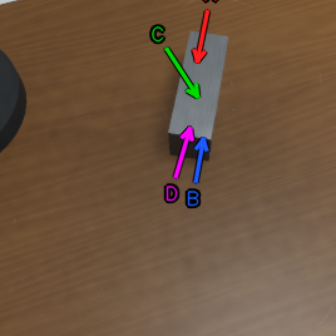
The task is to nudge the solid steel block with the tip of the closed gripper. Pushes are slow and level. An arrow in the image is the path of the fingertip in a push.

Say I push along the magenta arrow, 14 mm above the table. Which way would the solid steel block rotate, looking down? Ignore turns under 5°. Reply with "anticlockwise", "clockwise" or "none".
none
